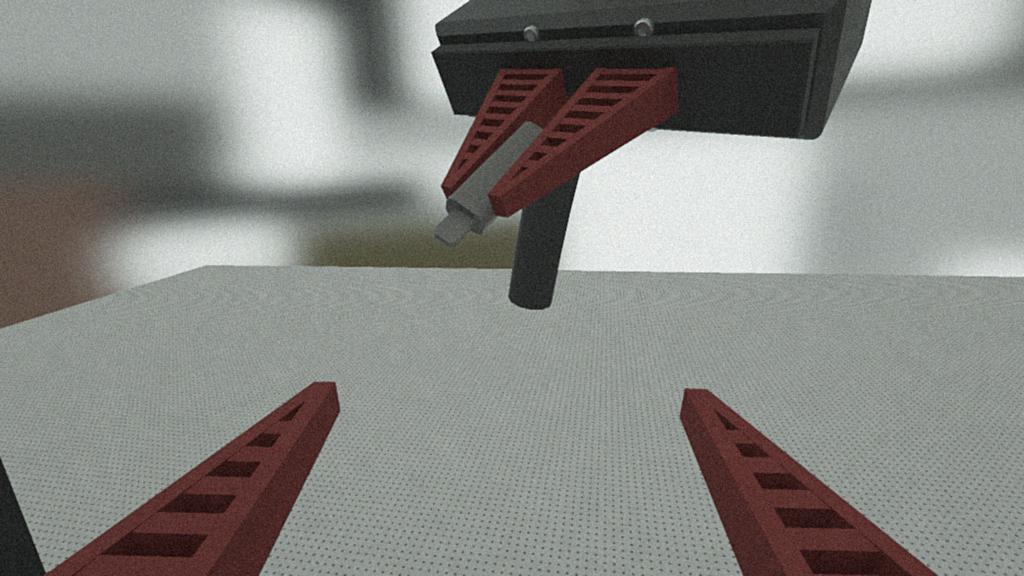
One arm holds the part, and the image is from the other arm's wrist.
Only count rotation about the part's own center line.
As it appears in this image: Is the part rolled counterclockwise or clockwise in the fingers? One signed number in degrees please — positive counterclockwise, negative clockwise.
-32

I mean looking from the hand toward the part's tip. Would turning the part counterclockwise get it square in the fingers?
no

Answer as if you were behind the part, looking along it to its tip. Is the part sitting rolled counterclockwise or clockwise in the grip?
counterclockwise
